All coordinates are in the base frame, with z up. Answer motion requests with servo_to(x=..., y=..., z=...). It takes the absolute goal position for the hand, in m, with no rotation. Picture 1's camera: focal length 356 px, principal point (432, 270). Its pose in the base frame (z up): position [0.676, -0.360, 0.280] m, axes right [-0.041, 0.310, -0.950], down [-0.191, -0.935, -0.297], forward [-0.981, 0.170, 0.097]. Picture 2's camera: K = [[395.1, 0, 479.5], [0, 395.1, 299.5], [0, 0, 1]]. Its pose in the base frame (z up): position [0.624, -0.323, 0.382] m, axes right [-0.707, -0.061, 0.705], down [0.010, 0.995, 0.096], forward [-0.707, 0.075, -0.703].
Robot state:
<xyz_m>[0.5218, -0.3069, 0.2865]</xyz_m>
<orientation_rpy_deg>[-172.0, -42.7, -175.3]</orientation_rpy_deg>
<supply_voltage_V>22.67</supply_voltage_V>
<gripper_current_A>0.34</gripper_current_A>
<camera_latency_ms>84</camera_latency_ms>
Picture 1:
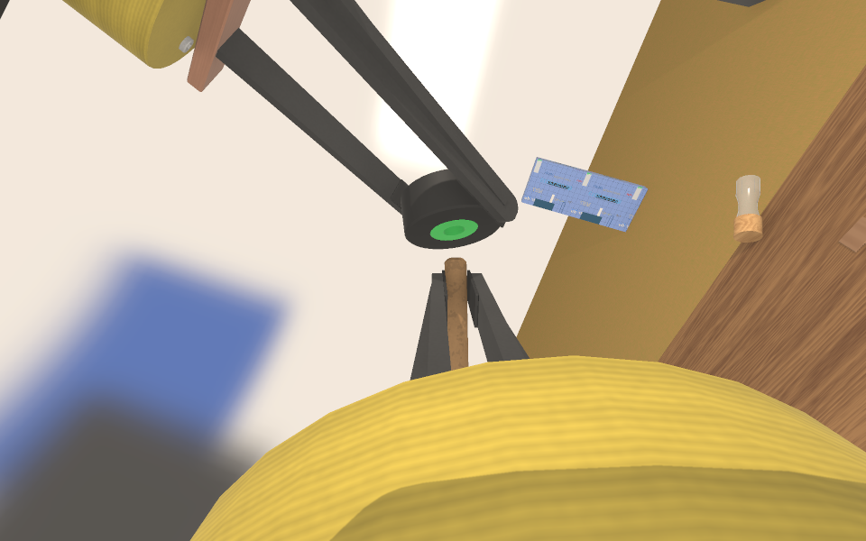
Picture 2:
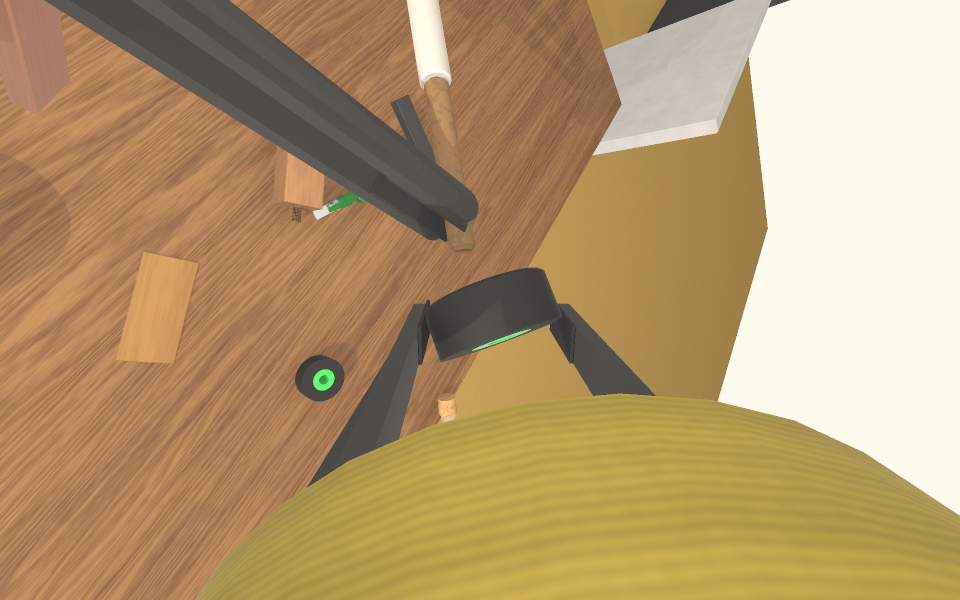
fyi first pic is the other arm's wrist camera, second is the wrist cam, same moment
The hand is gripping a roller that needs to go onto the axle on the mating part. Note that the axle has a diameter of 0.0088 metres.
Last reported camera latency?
84 ms
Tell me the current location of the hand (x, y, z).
[0.5218, -0.3069, 0.2865]
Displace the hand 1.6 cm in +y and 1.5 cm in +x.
servo_to(x=0.5368, y=-0.2909, z=0.2865)
